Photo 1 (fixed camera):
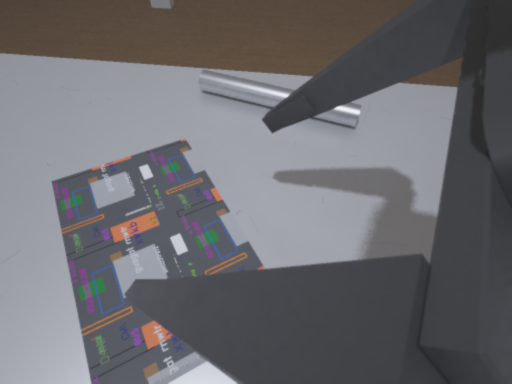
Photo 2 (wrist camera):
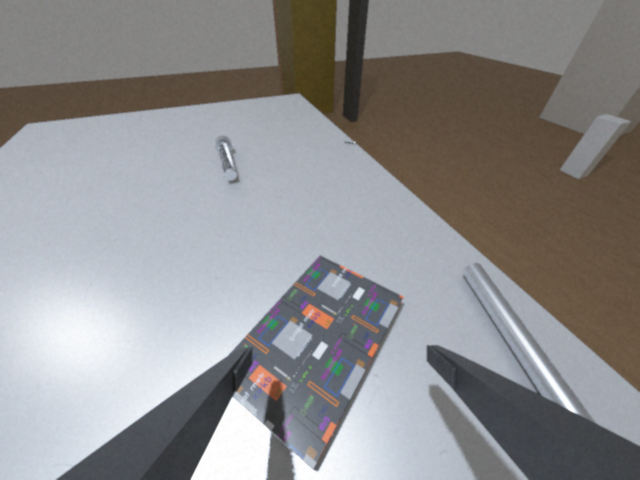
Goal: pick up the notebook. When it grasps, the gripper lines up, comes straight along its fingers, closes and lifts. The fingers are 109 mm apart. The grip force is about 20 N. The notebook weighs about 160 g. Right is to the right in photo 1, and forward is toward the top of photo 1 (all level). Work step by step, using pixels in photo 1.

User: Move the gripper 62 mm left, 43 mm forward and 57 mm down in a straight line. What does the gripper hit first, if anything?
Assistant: Path of the gripper's tip: (218, 190) to (140, 194)
Height above the table: 64 mm to 7 mm
After 80 mm, a finger hits the notebook at (93, 265).
Answer: The notebook
